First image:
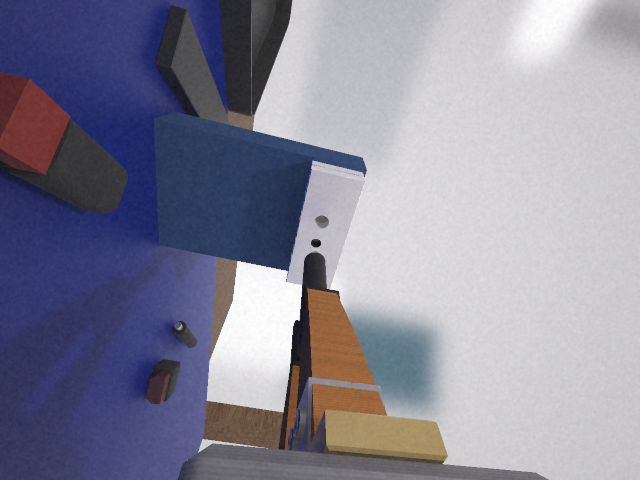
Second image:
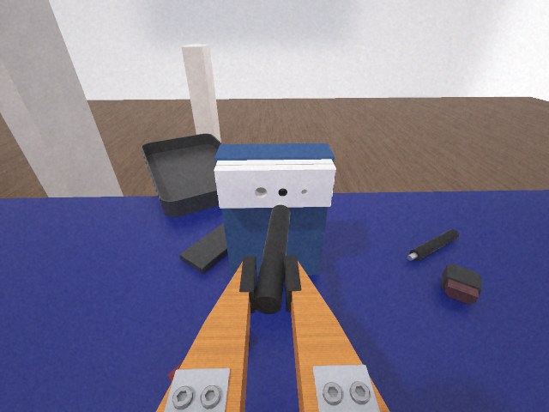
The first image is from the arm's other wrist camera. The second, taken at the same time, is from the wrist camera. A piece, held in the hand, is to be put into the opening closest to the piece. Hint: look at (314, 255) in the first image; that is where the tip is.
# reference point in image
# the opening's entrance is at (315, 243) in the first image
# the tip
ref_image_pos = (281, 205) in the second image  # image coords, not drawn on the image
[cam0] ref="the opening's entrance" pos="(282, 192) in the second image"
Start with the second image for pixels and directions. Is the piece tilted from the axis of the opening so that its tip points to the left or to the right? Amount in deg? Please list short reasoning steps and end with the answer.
Tip at (281, 205)
50 mm back along its center line: (274, 257)
If it were straight, that would be at (286, 257)
The difference has a component of 11.9 px to the left
At about 1.87 px/mm, that's 11.9 / 1.87 = 6.4 mm
Its tail end leans asin(6.4 / 50) = 7° that way, so its tip points to the right
So: 7° right
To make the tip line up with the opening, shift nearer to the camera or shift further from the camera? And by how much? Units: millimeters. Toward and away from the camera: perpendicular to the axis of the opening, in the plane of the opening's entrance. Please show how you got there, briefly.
The second image: tip at (281, 205), opening at (282, 192)
The first image: tip at (314, 255), opening at (315, 243)
Let g be the gap along the axis, d the offset away from the second image's camera, and s the offset to the right in the second image
s ≈ -1.4 mm
In the second image it looks 8.7 mm out along the axis: 0.52 g + 0.86 d + 0.01 s = 8.7
In the first image it looks -0.2 mm across the axis (right is positive): -1.0 d - 0.08 s = -0.2
Solving: g = 16.2 mm, d = 0.3 mm
So: 0.3 mm nearer
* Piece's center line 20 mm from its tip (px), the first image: (314, 271)
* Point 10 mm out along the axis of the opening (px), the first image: (315, 251)
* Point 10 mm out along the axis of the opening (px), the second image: (283, 199)
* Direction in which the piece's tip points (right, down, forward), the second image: [0.10, -0.56, 0.82]
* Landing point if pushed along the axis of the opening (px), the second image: (280, 192)
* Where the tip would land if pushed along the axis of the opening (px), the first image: (315, 241)
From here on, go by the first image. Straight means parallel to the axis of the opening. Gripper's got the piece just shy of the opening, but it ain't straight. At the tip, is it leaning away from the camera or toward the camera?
Away
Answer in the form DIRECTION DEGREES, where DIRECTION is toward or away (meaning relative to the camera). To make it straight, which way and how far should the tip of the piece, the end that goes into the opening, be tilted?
toward 7
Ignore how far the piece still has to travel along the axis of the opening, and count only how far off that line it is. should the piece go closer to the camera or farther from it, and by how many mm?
farther from the camera, 1.5 mm
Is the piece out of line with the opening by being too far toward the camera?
Yes
